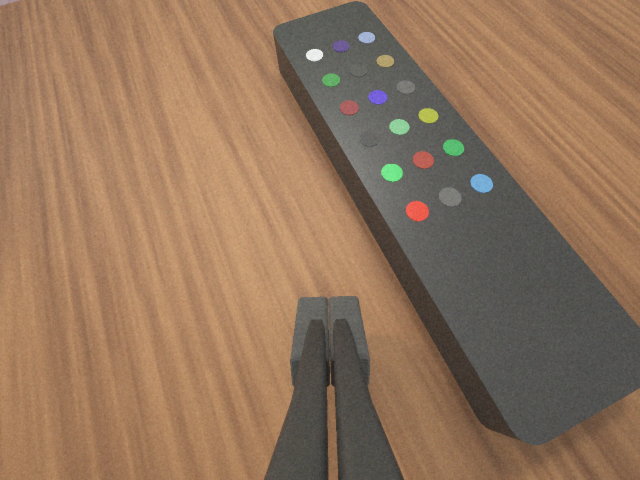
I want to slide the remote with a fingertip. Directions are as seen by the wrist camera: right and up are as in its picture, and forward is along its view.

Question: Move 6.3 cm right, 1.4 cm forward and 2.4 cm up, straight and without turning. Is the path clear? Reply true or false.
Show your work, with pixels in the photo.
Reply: Path of the gripper's tip: (328, 308) to (502, 232)
Height above the table: 0.7 cm to 0.1 cm
After 1.8 cm, a finger hits the remote at (407, 276).
Answer: false

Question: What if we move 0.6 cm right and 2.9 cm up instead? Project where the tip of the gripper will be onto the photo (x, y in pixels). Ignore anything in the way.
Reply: (346, 216)
